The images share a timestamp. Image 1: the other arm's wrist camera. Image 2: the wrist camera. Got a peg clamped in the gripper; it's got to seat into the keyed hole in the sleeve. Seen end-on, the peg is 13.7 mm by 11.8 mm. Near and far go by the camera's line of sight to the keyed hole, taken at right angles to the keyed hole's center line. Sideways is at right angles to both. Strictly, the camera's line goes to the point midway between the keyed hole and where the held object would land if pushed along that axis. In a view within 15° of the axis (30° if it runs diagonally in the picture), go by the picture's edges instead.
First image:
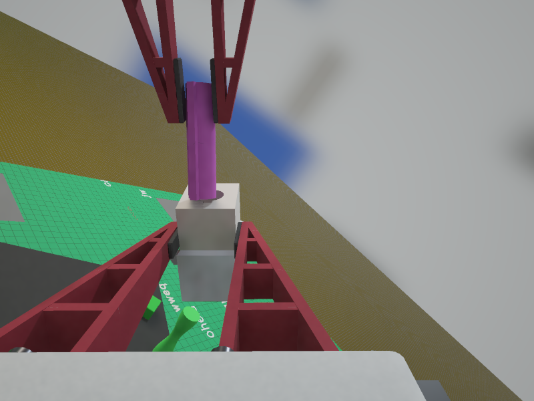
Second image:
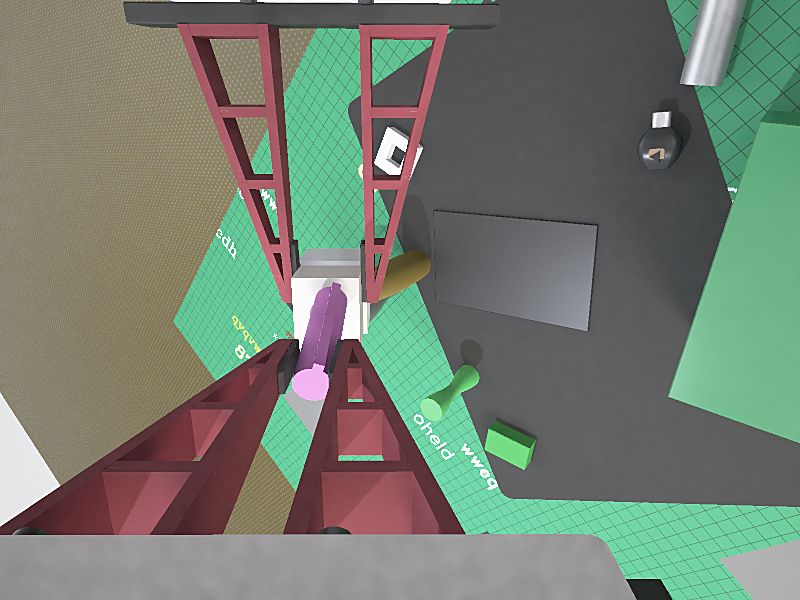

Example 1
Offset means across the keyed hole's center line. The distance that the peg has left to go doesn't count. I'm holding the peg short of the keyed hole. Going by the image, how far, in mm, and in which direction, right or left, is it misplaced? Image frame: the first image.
3 mm, left
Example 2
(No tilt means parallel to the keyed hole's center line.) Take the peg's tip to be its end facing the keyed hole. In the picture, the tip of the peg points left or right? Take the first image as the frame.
left
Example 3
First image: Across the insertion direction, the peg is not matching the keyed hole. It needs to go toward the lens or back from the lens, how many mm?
Back from the lens, 6 mm.
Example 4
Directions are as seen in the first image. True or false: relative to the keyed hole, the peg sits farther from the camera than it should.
False
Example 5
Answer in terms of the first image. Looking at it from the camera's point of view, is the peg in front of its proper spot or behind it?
front
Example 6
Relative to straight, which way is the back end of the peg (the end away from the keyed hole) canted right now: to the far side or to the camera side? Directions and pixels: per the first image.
Far side
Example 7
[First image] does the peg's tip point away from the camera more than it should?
no
